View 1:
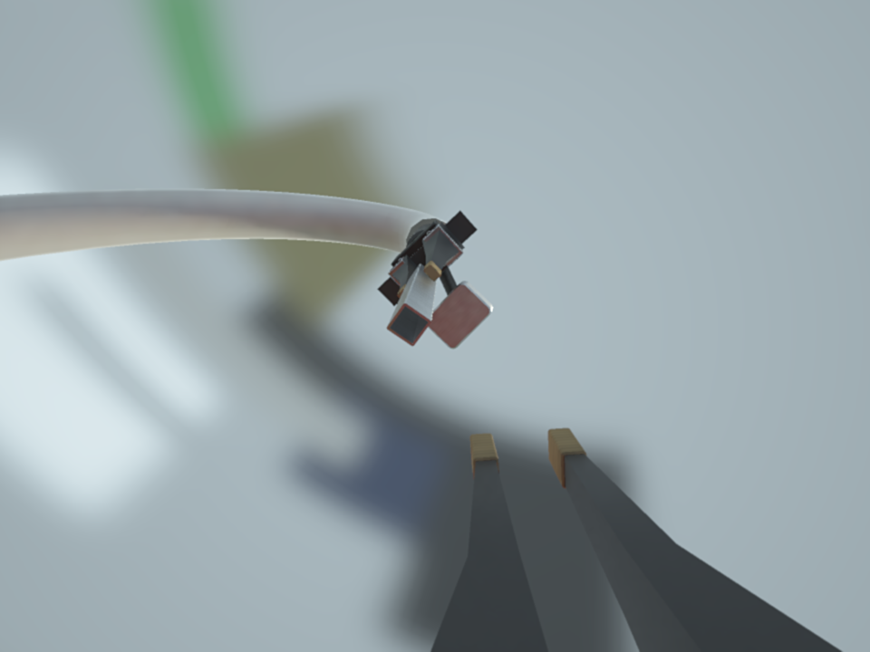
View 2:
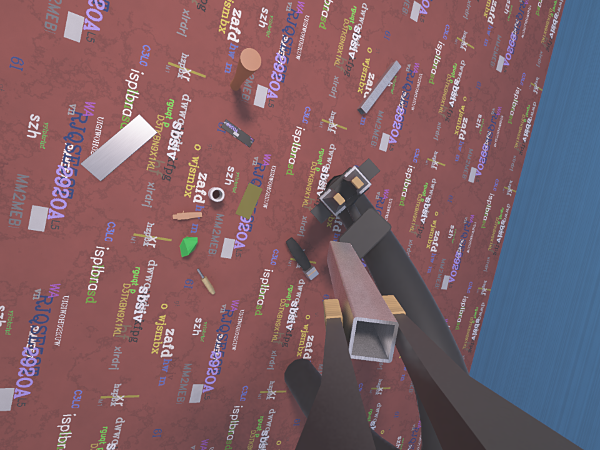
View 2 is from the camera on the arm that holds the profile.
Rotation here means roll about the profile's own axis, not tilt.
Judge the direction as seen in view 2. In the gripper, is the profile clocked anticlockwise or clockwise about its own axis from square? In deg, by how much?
12° clockwise

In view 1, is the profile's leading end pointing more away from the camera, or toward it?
toward
